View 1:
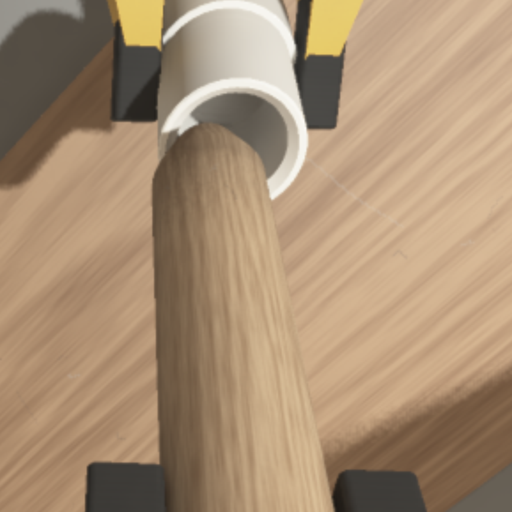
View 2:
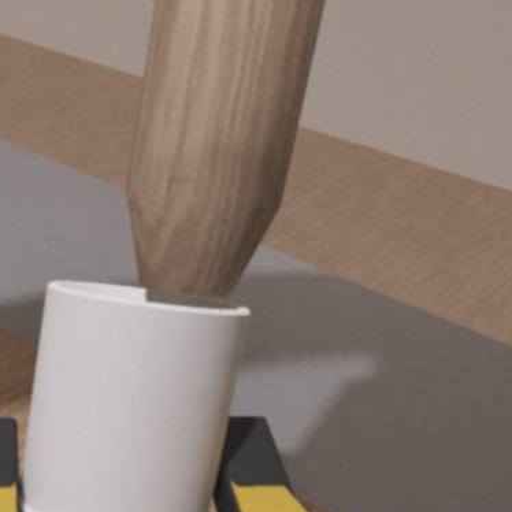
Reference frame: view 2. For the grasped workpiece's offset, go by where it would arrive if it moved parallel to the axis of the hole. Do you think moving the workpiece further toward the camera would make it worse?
No

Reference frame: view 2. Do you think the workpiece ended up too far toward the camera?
No

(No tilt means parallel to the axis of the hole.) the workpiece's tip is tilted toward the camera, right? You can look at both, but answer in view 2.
no

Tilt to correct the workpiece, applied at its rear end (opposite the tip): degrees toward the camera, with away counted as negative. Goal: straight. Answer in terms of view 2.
-2°

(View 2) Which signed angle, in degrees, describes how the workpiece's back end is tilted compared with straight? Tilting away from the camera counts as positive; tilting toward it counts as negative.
-2°

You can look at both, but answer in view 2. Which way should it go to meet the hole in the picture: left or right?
Left

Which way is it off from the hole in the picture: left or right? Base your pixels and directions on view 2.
Right
